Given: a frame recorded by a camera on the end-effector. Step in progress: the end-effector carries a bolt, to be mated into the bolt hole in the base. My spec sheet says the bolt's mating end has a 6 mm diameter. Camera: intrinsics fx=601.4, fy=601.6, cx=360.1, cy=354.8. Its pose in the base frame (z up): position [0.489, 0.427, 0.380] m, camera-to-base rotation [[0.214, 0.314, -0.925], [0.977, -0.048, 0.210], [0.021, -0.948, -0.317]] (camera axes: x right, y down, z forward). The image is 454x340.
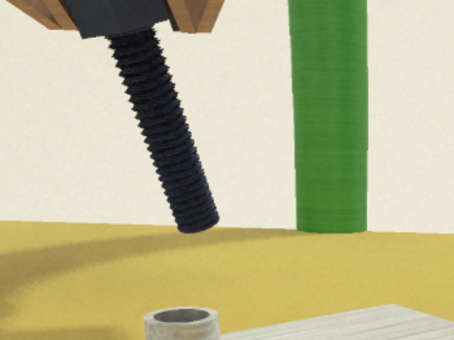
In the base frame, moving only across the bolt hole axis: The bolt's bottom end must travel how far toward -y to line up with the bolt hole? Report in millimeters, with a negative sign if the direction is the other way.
+3.0

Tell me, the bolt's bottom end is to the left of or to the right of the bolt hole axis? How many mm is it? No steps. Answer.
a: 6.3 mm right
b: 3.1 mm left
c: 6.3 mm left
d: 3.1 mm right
d

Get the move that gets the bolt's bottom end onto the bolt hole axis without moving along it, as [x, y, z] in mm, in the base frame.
[2.4, -3.0, 0.0]

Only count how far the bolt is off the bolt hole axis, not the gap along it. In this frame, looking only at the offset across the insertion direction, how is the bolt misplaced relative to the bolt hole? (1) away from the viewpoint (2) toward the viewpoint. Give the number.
1

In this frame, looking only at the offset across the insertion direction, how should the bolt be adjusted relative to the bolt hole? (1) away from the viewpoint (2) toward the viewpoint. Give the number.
2

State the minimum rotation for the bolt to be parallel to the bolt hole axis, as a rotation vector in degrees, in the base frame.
[-15, -16, 0]

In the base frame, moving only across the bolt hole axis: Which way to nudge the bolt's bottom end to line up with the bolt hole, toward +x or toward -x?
+x

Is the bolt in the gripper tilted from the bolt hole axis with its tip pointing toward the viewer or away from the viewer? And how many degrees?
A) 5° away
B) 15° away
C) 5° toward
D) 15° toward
B

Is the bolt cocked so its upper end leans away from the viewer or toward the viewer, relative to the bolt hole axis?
toward

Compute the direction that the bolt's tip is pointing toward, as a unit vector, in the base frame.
[-0.26, 0.25, -0.93]

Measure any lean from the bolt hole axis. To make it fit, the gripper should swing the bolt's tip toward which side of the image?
Left

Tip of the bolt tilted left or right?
Right

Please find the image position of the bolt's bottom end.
[199, 224]

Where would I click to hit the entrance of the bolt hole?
[181, 315]

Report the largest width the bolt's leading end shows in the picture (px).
43 px

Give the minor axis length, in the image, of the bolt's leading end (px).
16 px

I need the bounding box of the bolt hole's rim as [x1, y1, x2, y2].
[153, 308, 209, 322]

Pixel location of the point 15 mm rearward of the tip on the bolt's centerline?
[158, 109]

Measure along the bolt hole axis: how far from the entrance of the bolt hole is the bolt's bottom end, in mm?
11.9 mm

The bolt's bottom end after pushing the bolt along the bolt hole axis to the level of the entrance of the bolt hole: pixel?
[204, 310]

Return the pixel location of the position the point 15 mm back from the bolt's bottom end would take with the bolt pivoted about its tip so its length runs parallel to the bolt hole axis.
[191, 104]
